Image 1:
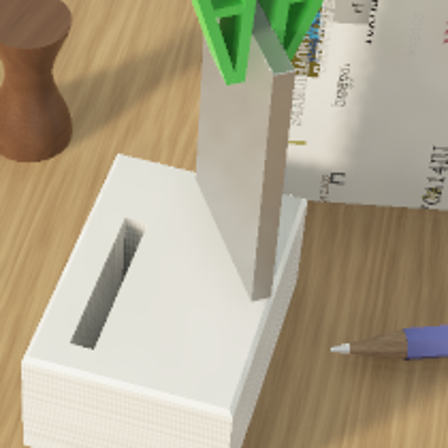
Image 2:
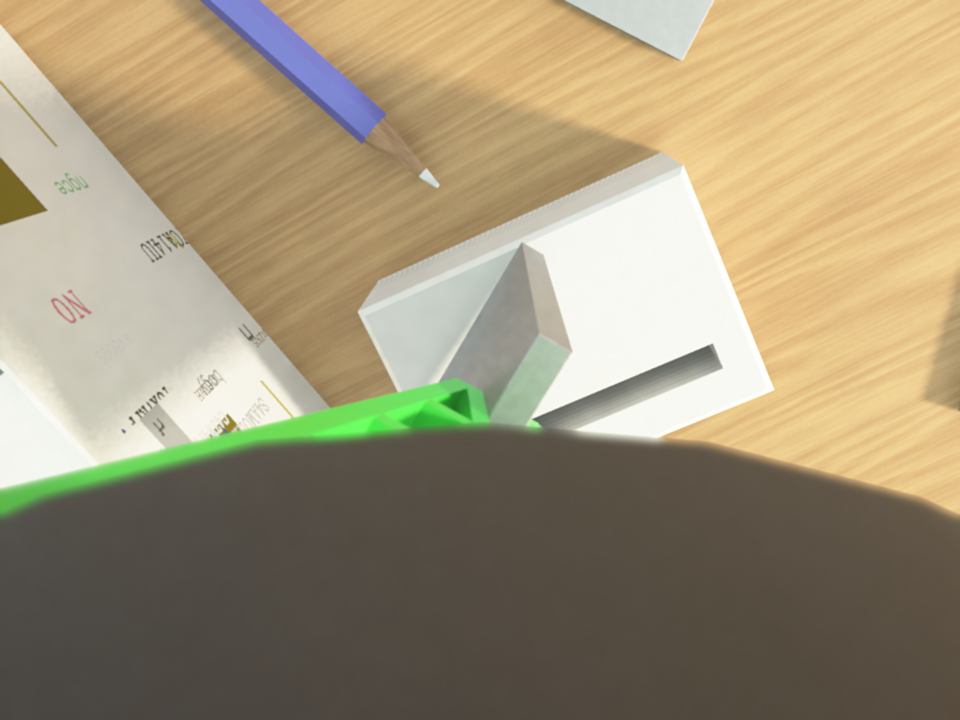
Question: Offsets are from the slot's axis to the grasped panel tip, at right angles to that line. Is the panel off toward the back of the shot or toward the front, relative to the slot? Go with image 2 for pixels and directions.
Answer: Toward the front
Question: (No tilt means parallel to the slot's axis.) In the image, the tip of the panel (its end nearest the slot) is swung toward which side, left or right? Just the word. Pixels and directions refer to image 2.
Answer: left
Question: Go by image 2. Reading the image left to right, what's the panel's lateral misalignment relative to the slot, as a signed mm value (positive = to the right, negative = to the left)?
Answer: -26.3 mm
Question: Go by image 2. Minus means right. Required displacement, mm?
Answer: -26.3 mm
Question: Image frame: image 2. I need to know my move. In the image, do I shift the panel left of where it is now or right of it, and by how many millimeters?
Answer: Right of it, 26.3 mm
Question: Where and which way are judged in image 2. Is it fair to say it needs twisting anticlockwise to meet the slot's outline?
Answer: No
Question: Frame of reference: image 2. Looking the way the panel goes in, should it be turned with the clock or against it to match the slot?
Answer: With it
